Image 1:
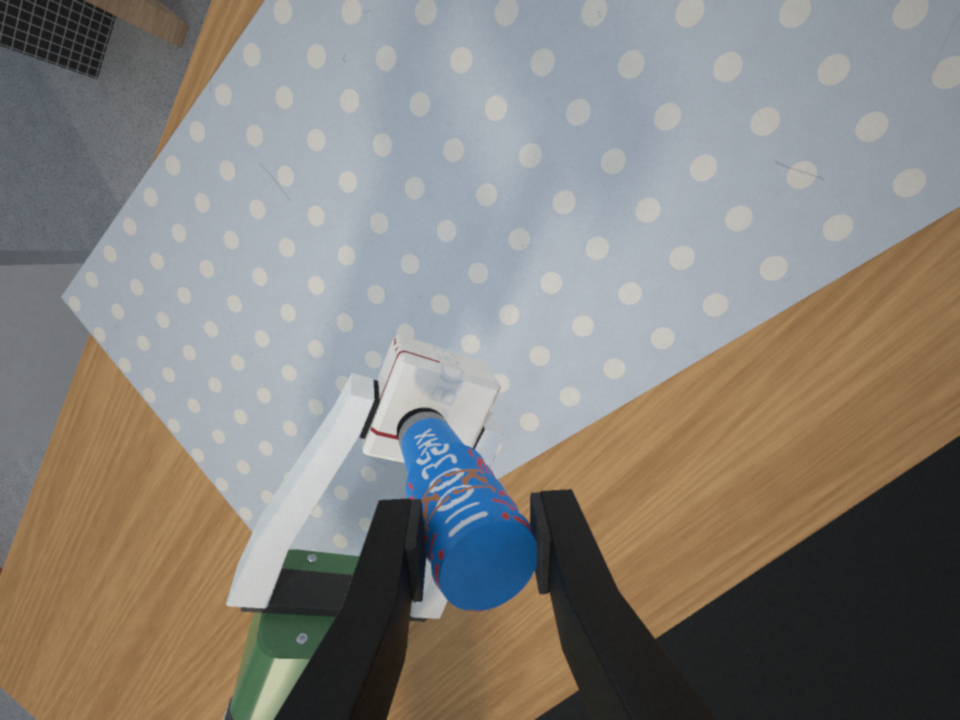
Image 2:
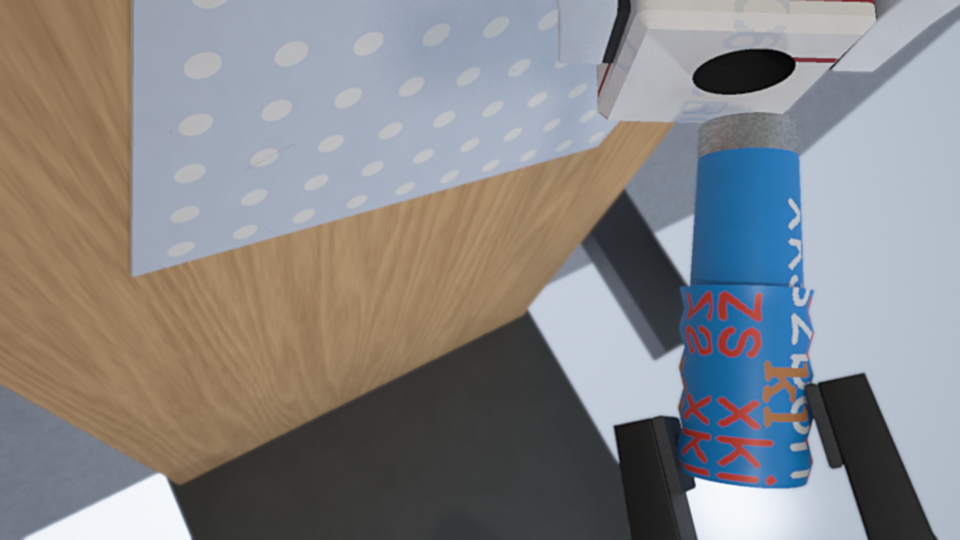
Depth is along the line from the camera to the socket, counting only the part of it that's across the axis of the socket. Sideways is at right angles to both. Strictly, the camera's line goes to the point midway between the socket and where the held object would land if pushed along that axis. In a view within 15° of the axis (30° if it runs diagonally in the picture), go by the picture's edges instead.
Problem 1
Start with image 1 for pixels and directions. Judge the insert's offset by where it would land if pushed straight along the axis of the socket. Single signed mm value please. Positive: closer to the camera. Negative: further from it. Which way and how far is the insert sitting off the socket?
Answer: 4
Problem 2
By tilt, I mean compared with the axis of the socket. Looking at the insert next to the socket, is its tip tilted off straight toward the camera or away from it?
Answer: Its tip is tilted off away from the camera.
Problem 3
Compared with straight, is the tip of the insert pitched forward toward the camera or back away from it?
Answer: The tip is pitched back away from the camera.
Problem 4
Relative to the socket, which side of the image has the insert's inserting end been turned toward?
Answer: Left
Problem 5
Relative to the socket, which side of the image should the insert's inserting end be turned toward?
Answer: Right
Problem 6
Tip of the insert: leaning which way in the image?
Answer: Left
